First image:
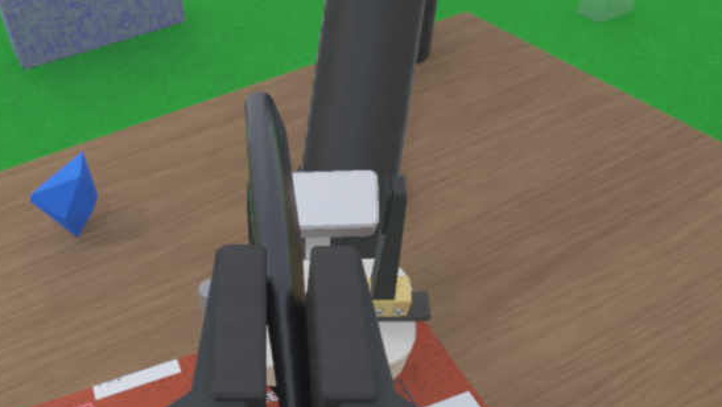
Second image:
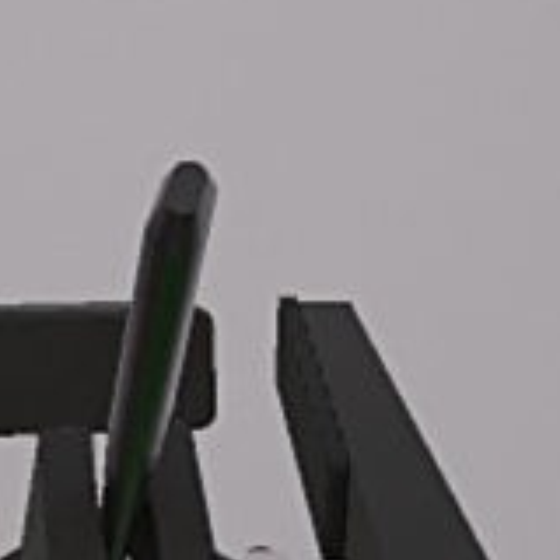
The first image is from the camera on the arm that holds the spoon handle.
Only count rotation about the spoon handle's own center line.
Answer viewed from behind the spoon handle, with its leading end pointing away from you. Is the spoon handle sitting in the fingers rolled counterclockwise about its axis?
Yes
